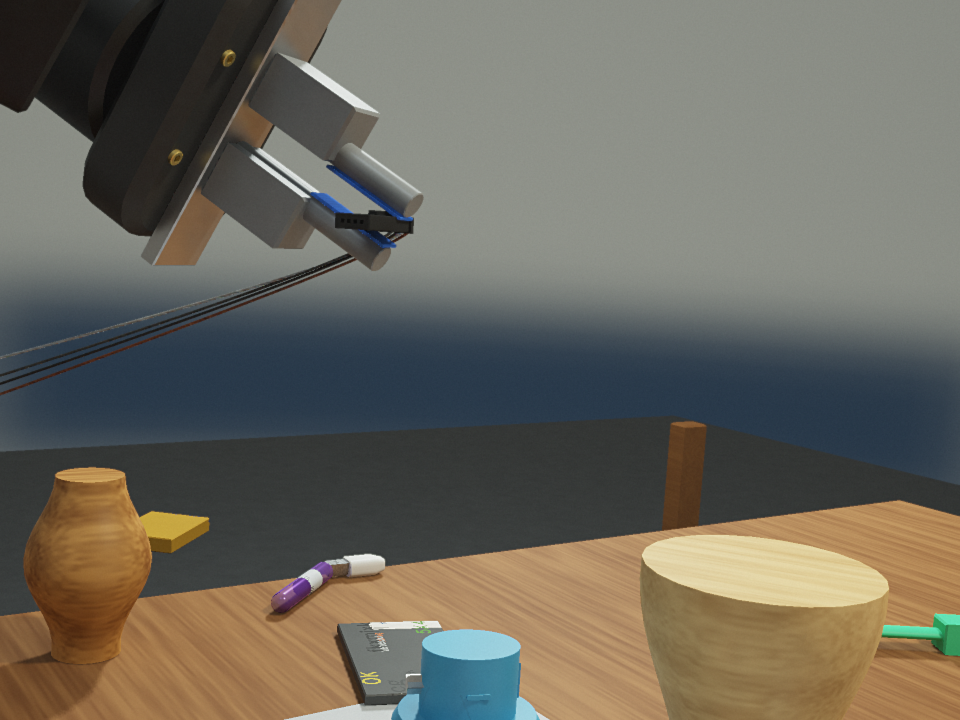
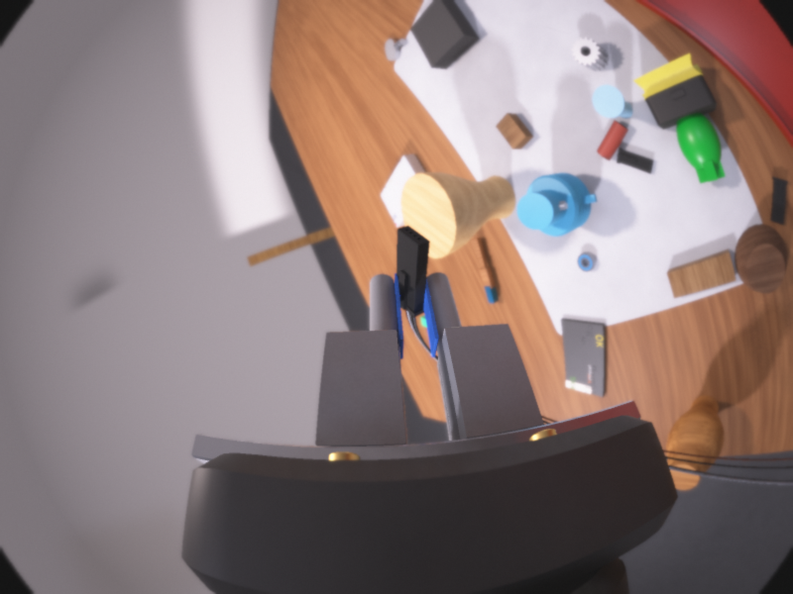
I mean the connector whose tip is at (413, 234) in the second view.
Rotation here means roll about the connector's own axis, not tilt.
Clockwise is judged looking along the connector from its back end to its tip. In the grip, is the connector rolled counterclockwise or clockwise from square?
clockwise
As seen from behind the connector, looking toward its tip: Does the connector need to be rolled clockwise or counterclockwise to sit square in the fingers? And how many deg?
counterclockwise, 30°
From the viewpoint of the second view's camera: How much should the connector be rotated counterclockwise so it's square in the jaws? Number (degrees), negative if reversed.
-30
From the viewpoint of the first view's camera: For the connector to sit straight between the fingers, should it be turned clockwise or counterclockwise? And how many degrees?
clockwise, 30°
